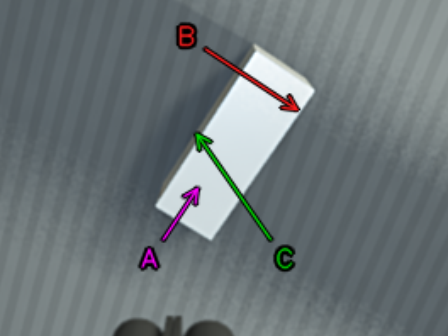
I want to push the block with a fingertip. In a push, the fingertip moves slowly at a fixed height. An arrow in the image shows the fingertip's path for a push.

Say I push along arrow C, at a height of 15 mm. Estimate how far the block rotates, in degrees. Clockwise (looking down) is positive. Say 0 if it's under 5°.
53
